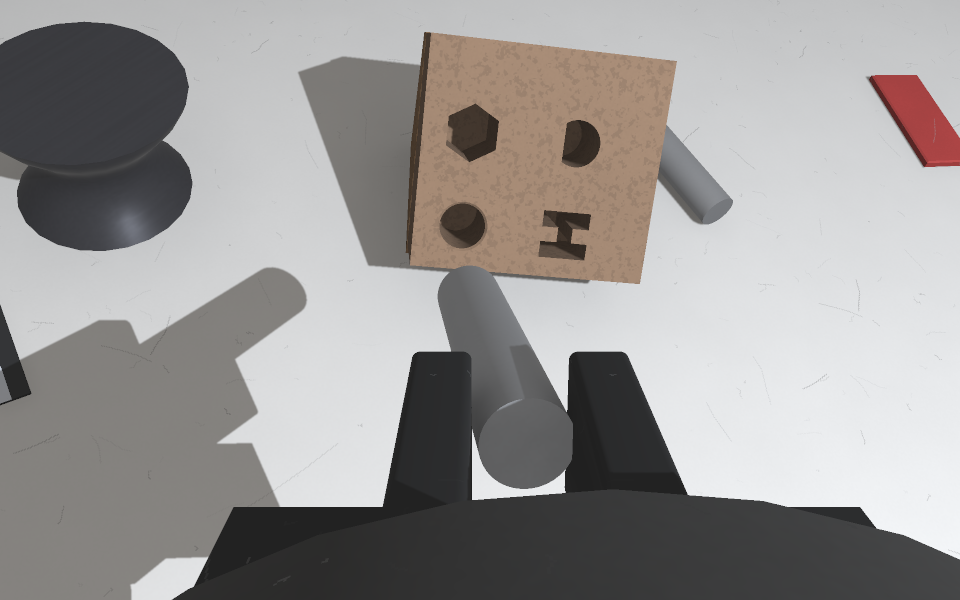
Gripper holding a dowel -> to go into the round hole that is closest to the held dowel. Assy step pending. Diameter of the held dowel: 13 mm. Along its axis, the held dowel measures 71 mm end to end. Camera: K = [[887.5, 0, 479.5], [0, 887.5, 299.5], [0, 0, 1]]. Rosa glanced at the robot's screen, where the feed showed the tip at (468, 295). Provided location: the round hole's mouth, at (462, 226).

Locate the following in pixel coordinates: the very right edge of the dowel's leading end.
(499, 294)
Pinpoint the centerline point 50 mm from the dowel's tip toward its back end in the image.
(504, 384)
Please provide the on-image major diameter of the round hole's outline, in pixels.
46 px
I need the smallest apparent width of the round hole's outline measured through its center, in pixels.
45 px
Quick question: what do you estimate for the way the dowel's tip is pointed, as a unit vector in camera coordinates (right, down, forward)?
[-0.12, -0.28, 0.95]
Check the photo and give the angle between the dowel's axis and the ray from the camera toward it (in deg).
17.1°
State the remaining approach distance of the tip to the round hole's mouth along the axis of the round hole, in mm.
Hard to tell when looking along the axis: roughly 60 to 87 mm. A side view would settle it.
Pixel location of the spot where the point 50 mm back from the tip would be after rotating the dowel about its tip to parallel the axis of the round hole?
(497, 387)
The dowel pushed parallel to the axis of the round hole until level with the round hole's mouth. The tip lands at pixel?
(445, 220)
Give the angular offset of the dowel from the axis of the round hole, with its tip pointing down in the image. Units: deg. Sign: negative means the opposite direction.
0.5
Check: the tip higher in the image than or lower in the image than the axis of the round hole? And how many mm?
higher, 2.0 mm
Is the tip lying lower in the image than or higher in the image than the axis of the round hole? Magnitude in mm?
higher, 2.0 mm
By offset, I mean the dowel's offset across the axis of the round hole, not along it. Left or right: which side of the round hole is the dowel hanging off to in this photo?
left
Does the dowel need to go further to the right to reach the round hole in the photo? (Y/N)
Y
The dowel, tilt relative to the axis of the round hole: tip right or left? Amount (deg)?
left, 1.2°
